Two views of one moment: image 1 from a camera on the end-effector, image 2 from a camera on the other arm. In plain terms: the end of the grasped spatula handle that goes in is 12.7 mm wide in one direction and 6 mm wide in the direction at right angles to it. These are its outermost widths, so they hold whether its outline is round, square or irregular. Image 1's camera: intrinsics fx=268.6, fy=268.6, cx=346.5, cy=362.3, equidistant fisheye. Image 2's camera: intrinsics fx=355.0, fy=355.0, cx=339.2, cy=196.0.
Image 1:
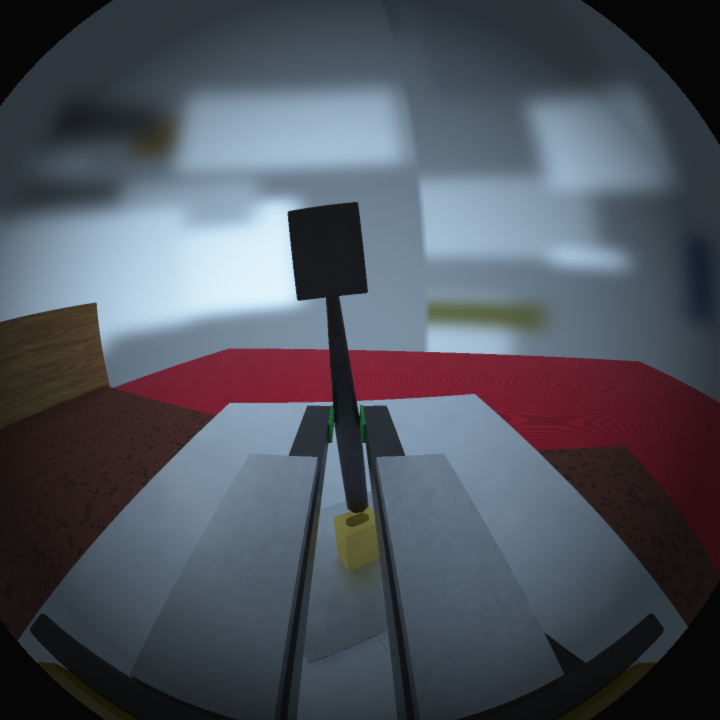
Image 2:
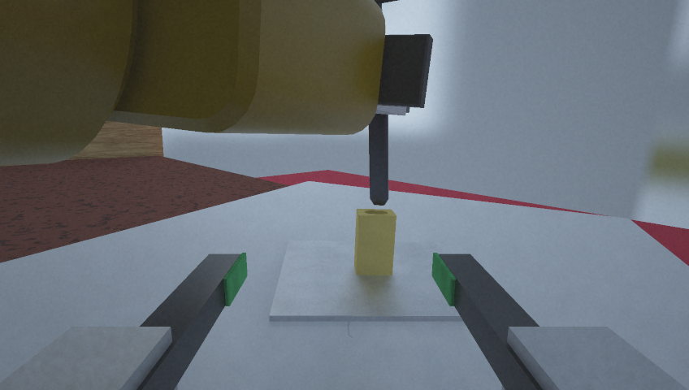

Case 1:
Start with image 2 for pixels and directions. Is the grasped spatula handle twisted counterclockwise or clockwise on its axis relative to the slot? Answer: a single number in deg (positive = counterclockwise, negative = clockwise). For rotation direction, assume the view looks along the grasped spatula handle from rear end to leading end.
-28

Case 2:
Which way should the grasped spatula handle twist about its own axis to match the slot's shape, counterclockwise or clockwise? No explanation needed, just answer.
Counterclockwise

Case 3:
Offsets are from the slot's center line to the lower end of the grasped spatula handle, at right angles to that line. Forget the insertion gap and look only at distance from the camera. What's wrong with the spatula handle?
Too far from the camera.

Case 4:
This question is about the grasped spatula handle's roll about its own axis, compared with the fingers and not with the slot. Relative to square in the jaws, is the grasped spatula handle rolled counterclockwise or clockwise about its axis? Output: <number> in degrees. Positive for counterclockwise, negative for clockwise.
-1
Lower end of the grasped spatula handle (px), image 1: (358, 510)
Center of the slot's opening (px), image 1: (357, 519)
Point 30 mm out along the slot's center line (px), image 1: (355, 483)
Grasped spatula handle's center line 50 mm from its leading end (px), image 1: (349, 444)
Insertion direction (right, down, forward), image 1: [0.05, 0.97, 0.24]
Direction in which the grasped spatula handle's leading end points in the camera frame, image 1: [0.11, 0.96, 0.27]
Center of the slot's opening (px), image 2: (375, 212)
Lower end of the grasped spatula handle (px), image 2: (379, 204)
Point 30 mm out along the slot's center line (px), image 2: (378, 166)
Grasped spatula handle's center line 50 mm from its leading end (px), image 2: (378, 127)
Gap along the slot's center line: 4.5 mm
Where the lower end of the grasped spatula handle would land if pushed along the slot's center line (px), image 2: (378, 211)
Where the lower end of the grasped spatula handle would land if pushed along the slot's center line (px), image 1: (358, 515)

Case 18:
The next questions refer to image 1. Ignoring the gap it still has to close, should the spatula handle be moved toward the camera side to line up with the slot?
Yes

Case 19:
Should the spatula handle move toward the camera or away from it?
toward
